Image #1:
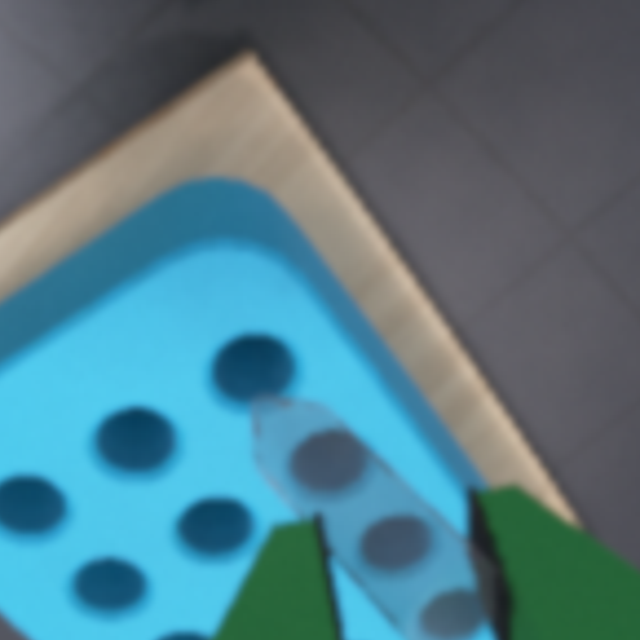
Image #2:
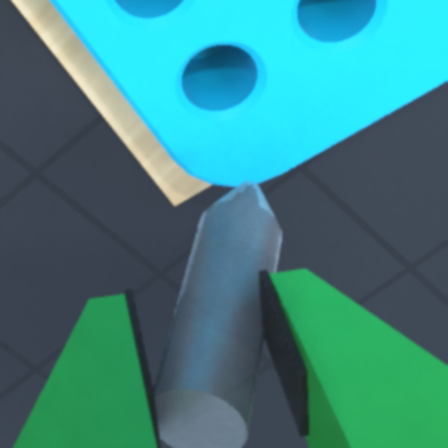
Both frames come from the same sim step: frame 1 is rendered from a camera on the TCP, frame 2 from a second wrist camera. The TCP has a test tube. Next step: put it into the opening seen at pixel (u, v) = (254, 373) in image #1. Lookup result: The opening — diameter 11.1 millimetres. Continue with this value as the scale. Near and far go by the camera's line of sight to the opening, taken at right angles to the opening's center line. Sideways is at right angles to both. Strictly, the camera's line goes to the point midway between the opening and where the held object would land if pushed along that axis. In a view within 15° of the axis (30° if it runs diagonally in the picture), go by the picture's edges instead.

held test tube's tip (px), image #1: (260, 404)
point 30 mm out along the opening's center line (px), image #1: (276, 525)
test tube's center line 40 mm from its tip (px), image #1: (452, 607)
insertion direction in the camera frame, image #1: [0.00, -0.49, 0.87]
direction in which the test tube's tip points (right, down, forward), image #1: [-0.35, -0.38, 0.86]
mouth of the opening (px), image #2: (221, 82)
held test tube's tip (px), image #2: (249, 188)
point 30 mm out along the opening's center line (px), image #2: (274, 201)
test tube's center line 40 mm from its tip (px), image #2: (197, 420)
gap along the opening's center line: 17.1 mm
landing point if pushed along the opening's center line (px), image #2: (222, 123)
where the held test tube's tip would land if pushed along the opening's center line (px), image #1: (248, 327)

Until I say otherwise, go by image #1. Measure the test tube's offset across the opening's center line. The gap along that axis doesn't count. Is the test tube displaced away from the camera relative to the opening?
No

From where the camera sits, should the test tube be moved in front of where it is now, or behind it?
behind

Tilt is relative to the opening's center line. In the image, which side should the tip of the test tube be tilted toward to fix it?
Right

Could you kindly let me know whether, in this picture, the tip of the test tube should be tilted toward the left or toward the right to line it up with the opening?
The tip should be tilted toward the right.

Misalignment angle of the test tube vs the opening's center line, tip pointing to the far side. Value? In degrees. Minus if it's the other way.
2

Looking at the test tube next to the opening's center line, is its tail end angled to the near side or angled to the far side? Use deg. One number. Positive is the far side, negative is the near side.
-2
